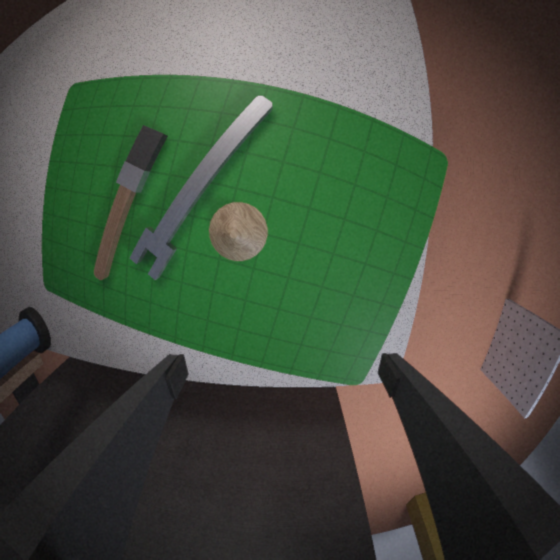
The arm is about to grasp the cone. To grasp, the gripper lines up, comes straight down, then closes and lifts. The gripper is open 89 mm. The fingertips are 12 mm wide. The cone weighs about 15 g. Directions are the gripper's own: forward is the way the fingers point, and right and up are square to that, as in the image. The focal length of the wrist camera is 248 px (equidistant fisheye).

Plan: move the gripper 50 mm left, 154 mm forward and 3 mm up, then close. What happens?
The fingers miss it, and close on air.
